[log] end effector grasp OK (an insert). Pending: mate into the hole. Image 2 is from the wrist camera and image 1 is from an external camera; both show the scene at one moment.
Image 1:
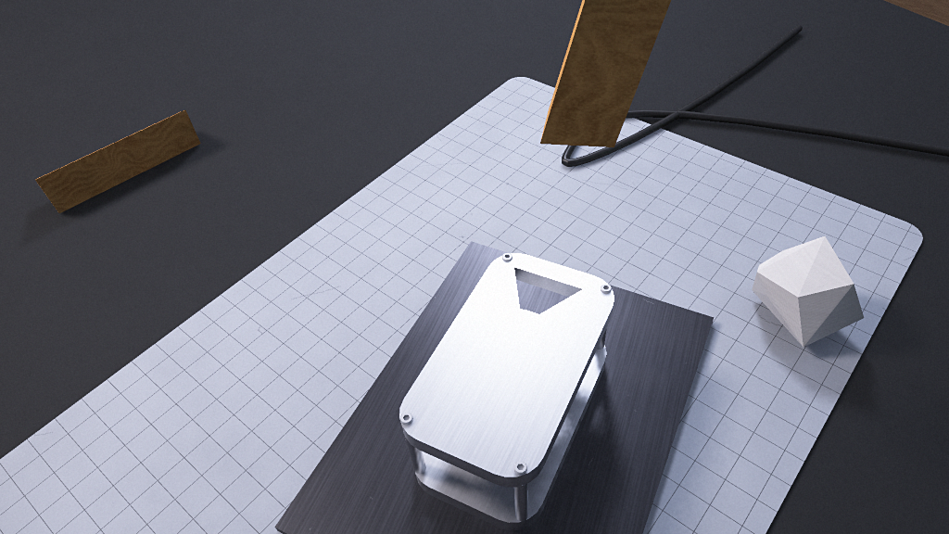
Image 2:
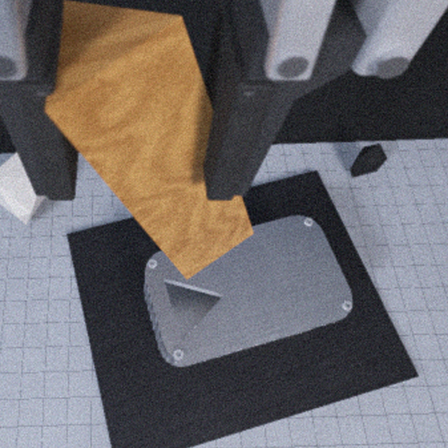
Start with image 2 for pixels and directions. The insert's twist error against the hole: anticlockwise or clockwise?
The twist error is clockwise.

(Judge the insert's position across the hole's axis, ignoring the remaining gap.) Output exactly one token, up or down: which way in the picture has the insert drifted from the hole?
up

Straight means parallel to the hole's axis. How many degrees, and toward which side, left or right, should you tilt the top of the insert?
19.1 degrees, right

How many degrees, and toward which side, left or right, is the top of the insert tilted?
19.1 degrees, left

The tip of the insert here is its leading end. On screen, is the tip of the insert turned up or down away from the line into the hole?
down

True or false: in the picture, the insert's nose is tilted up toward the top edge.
False

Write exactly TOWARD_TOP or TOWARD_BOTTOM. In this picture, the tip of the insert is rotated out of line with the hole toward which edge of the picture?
TOWARD_BOTTOM

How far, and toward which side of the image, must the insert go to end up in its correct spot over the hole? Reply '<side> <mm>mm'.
right 2.2mm

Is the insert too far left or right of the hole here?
left

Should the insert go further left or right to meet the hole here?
right
